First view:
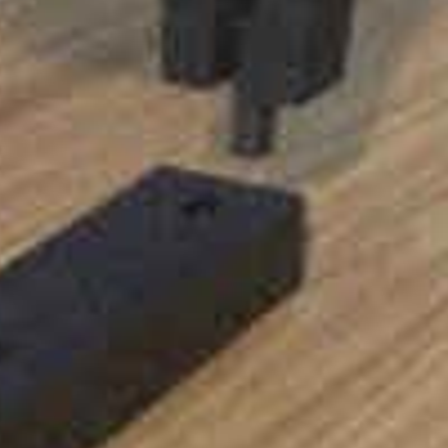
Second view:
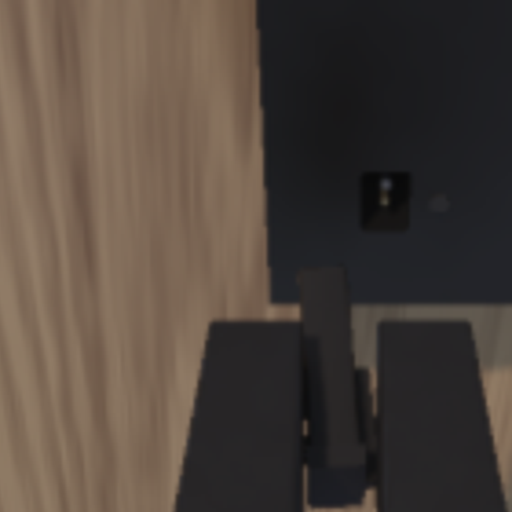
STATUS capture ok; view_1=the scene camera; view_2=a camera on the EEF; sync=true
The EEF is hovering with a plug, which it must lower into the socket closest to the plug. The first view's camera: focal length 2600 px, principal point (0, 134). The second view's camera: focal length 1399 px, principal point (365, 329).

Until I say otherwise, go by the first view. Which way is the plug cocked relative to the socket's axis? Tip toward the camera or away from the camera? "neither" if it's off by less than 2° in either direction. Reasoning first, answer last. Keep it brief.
If it were straight, the plug would be seen about 70° from end-on
It's seen about 87° from end-on
Its rear end leans 87 - 70 = 17° away from the camera, so its tip points toward the camera
Final answer: toward

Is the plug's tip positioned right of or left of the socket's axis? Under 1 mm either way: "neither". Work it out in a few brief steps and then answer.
Tip at (250, 156), socket at (202, 206)
Gap along the axis ≈ 8.2 mm
Pushed straight in, it lands at (248, 206)
Its miss has a component of 46.1 px right
Scale that way ≈ 6.53 px/mm
Offset = 46.1 / 6.53 = 7.1 mm
Final answer: right

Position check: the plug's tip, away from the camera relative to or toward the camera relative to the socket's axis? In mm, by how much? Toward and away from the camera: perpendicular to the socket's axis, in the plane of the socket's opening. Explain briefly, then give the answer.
The first view: tip at (250, 156), socket at (202, 206)
The second view: tip at (322, 285), socket at (385, 202)
Let g be the gap along the axis, d the offset away from the first view's camera, and s the offset to the right in the first view
s ≈ 7.1 mm
In the first view it looks 7.9 mm out along the axis: 0.93 g + 0.37 d = 7.9
In the second view it looks 7.6 mm out along the axis: 0.6 g + 0.74 d + 0.31 s = 7.6
Solving: g = 8.3 mm, d = 0.6 mm
Final answer: away, 0.6 mm
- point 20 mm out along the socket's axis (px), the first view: (206, 83)
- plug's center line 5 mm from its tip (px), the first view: (253, 123)
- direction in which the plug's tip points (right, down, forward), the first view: [-0.10, 0.99, 0.06]
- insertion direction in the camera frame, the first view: [-0.01, 0.94, 0.34]
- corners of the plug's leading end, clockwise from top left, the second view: (298, 266), (347, 263), (346, 304), (299, 306)
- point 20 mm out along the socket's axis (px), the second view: (391, 340)
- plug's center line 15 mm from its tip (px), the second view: (332, 426)
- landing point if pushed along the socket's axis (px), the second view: (323, 232)

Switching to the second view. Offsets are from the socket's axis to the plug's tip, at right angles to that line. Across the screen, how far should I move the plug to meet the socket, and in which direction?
6.1 mm to the right
